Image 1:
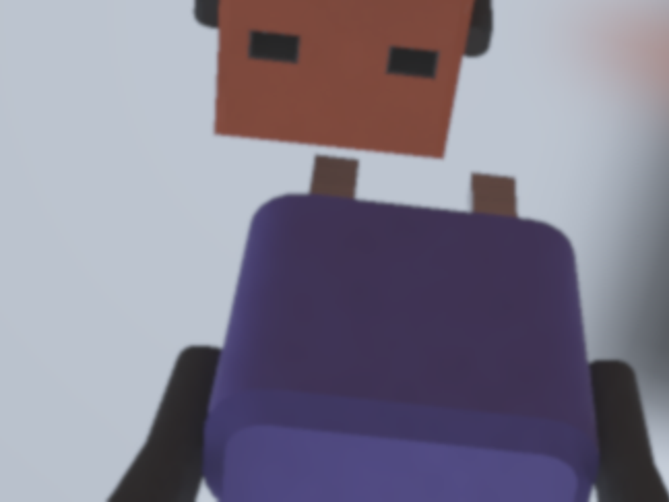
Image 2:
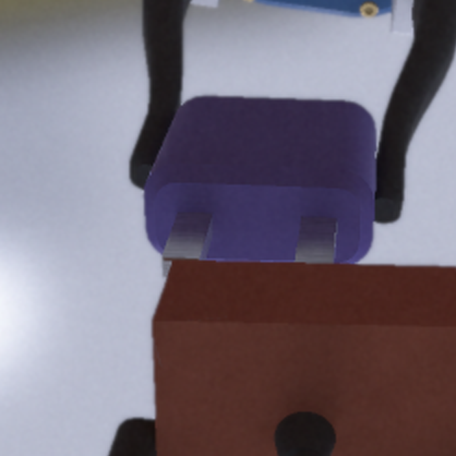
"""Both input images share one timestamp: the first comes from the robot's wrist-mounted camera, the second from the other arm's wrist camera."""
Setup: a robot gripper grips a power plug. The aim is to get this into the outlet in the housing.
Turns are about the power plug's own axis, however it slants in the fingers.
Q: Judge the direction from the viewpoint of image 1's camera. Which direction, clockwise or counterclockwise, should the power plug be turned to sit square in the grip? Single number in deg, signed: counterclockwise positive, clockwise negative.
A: +6
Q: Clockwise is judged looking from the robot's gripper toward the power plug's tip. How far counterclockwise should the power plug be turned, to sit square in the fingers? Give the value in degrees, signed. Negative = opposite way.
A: +6
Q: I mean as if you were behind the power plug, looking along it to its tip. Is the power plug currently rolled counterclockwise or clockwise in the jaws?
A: clockwise
